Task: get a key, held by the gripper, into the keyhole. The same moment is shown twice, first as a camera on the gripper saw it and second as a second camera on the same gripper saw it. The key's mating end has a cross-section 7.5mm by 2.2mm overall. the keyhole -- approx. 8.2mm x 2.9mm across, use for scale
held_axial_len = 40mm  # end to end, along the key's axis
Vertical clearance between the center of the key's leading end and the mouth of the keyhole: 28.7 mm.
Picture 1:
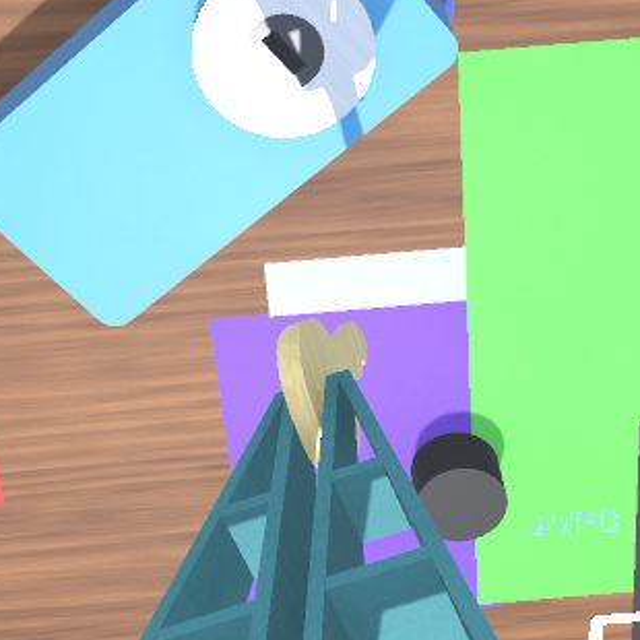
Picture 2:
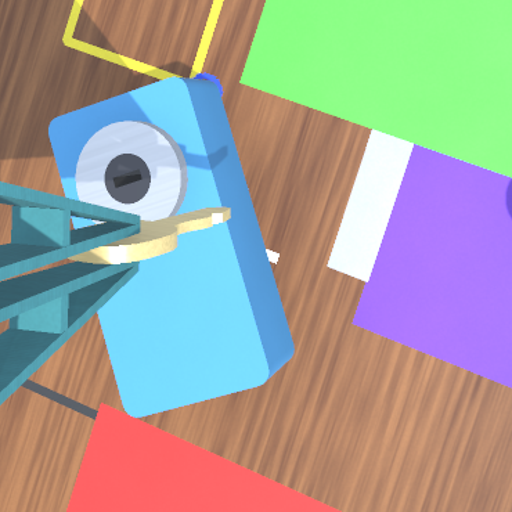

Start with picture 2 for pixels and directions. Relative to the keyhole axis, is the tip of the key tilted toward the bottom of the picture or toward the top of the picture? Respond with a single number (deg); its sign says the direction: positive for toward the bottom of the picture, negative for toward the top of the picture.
-0.6
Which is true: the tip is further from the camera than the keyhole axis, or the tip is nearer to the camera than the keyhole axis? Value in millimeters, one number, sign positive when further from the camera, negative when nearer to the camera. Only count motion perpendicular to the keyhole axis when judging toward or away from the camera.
-38
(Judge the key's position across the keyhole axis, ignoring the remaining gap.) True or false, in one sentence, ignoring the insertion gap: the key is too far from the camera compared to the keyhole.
False, it is not too far from the camera.
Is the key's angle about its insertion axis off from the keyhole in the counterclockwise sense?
No.
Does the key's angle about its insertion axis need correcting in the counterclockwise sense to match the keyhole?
Yes.
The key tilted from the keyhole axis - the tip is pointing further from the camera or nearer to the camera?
nearer
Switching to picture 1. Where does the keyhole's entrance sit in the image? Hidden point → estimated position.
(283, 52)
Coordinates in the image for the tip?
(358, 339)
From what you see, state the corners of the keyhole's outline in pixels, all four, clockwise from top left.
(261, 40), (274, 29), (306, 64), (293, 75)
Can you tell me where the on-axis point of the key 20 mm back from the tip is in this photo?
(333, 374)
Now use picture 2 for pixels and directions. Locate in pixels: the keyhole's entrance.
(127, 178)
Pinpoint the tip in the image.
(226, 212)
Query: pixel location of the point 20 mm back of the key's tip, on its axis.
(159, 230)
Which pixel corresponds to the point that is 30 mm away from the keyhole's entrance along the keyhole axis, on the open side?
(63, 188)
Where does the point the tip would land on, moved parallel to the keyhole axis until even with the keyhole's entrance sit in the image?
(269, 199)
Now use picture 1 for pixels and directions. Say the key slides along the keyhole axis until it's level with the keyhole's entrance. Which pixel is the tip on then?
(350, 254)
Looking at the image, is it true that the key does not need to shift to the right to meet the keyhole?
Yes
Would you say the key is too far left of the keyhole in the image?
No
